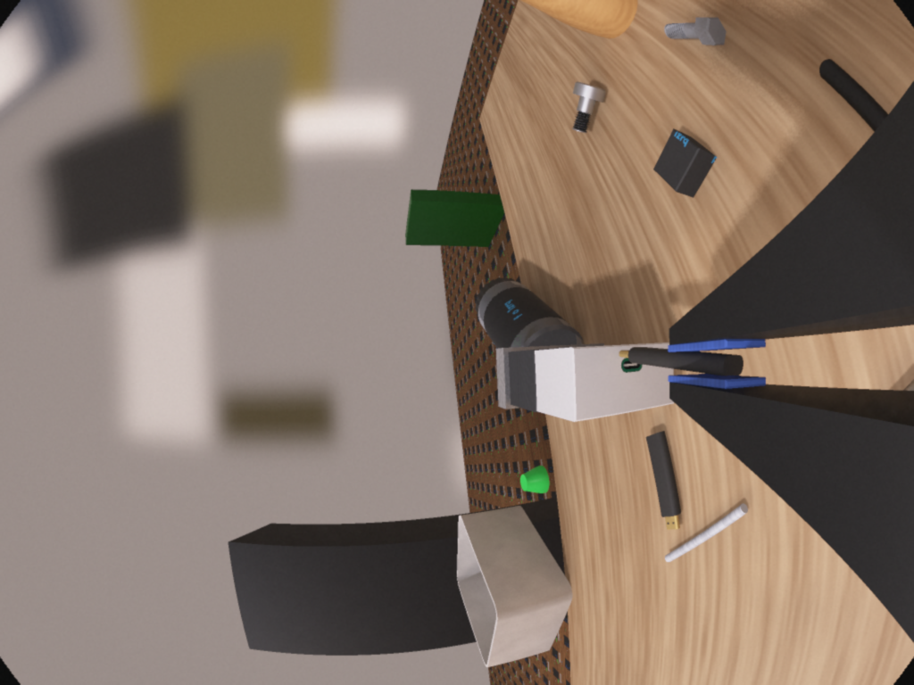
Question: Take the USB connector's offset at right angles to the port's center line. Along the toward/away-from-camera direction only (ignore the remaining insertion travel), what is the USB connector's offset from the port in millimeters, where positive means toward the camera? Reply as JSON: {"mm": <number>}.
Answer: {"mm": 4.0}
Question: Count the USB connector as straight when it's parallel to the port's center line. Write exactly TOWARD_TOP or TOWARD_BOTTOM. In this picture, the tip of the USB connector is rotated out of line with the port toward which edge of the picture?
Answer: TOWARD_TOP
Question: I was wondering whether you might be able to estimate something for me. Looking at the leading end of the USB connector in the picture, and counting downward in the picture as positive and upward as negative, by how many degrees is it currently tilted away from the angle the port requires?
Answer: -5.8°
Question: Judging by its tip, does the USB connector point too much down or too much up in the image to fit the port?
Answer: up
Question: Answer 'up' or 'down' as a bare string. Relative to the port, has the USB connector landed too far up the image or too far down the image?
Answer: up
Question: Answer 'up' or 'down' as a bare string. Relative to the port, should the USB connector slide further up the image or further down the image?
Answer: down
